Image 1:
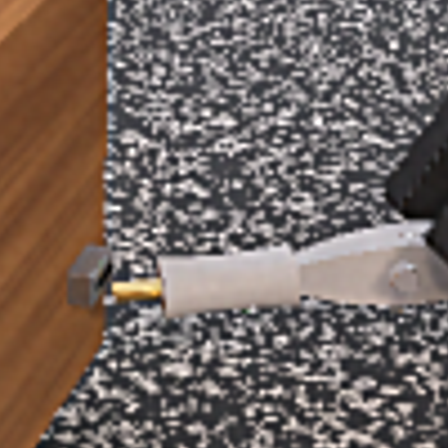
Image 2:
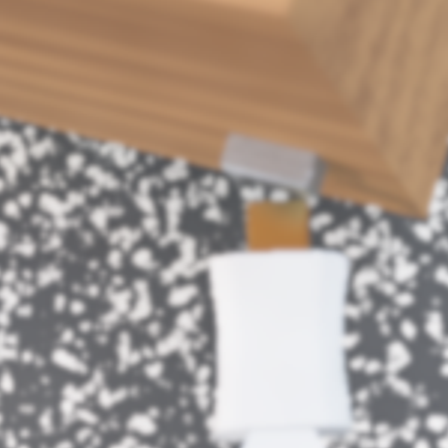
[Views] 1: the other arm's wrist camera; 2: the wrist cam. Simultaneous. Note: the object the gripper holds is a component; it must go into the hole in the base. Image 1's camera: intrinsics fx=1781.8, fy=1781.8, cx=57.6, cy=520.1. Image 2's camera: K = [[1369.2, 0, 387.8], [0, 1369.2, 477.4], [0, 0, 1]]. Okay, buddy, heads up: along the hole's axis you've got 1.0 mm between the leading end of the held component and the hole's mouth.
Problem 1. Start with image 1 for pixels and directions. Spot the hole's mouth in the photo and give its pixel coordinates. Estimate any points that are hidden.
(104, 277)
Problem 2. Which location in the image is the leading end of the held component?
(113, 293)
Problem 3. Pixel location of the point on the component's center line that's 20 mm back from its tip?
(283, 275)
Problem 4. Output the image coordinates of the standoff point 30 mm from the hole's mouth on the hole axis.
(359, 310)
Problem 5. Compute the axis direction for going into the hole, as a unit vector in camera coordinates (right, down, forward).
[-0.95, -0.16, 0.27]
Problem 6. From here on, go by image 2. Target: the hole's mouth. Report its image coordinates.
(268, 184)
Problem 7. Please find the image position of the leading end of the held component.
(277, 202)
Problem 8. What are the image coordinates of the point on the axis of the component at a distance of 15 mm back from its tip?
(281, 364)
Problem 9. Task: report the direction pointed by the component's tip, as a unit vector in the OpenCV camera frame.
[-0.04, -0.99, 0.17]
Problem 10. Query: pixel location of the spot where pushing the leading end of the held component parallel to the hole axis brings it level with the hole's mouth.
(280, 192)
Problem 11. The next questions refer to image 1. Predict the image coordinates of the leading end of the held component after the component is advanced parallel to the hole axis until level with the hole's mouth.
(105, 292)
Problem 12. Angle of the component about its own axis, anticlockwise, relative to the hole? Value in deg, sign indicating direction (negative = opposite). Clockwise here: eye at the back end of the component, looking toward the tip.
-11
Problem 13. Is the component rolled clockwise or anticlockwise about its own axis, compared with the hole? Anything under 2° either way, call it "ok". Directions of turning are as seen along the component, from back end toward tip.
Clockwise
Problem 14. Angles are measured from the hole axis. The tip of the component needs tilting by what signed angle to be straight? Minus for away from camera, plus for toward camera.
-16°
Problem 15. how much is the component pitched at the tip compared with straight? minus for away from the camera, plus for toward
+16°
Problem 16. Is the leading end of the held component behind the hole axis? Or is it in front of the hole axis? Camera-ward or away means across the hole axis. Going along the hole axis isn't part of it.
Behind
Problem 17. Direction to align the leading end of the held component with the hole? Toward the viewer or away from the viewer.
Toward
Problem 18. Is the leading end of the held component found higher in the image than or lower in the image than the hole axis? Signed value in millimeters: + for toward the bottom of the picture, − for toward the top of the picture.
2
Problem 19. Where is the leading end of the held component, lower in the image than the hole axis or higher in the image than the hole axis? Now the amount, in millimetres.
2 mm lower
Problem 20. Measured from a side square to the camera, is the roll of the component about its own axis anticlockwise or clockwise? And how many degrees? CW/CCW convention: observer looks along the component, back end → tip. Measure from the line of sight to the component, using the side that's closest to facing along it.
Hard to tell from this view: somewhere between 19° clockwise and 25° anticlockwise. A closer look or another angle would help.
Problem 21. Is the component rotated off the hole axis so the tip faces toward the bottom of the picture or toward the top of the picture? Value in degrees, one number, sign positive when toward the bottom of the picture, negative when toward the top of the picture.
13
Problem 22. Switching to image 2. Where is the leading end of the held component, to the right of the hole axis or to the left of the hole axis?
Right
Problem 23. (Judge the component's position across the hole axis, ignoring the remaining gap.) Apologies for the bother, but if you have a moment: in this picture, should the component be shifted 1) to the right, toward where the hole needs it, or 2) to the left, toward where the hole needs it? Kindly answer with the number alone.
2
